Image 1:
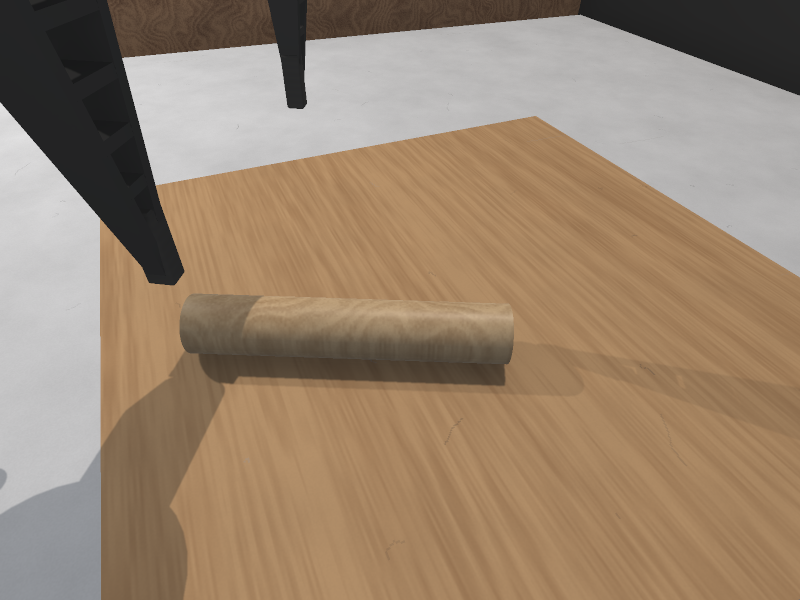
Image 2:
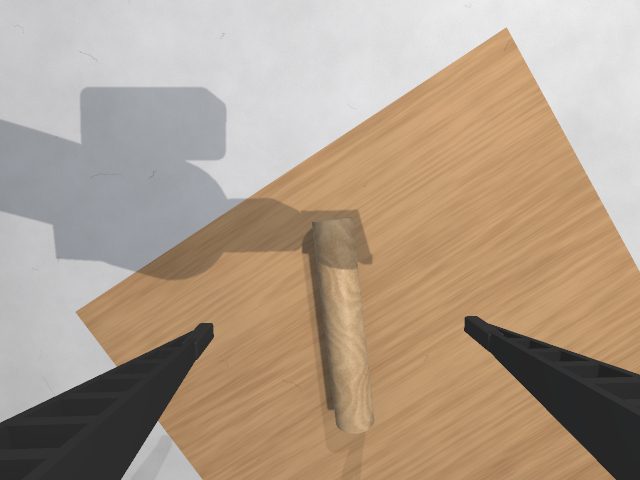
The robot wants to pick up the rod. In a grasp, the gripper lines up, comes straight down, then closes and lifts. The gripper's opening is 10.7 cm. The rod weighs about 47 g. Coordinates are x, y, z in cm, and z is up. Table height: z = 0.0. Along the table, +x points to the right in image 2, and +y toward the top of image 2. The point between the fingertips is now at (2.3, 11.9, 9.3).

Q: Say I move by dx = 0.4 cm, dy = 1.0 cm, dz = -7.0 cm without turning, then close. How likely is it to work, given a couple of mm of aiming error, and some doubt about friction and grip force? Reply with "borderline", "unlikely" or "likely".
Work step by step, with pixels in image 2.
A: Open fingertips: (253, 274) and (422, 270)
Their height above the table: 2.3 cm
Way in: clear.
The fingers overlap it by 0.4 cm from their tips.
They meet a corner or a slope.
That's too steep for friction to hold.
Answer: unlikely

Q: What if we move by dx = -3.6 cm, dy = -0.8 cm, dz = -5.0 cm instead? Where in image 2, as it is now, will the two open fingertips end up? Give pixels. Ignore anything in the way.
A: (177, 312) and (363, 307)

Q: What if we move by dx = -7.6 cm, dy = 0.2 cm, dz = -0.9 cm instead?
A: (48, 319) and (289, 313)
